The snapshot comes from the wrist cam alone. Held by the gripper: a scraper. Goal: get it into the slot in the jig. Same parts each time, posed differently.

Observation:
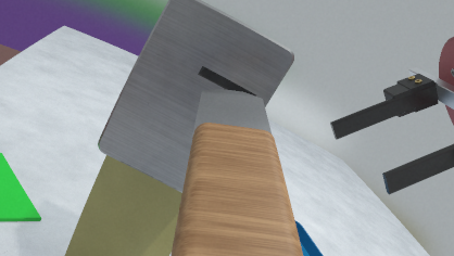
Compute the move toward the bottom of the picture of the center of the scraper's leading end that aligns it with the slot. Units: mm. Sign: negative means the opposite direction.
-1.5
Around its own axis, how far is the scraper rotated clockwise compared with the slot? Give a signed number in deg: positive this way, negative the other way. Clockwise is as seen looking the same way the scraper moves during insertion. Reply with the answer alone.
-20.8
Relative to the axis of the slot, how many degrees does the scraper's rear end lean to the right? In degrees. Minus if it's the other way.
2.2
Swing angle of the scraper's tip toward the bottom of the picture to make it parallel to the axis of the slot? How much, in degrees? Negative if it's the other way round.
7.0
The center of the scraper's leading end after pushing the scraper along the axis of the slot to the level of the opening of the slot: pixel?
(232, 87)

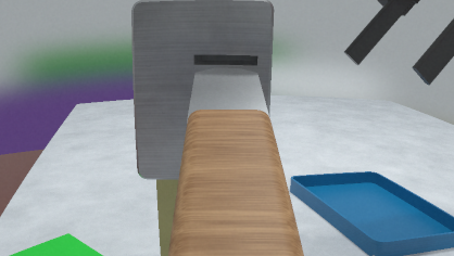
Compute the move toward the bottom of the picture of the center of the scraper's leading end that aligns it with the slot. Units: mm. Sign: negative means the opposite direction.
-3.1
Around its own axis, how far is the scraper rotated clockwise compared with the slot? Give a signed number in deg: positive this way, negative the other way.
0.0
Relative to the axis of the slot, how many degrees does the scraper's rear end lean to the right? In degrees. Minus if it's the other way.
3.2
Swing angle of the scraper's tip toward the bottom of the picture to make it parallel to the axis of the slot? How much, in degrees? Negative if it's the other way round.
11.2
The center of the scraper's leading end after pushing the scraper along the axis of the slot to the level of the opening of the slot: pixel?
(227, 66)
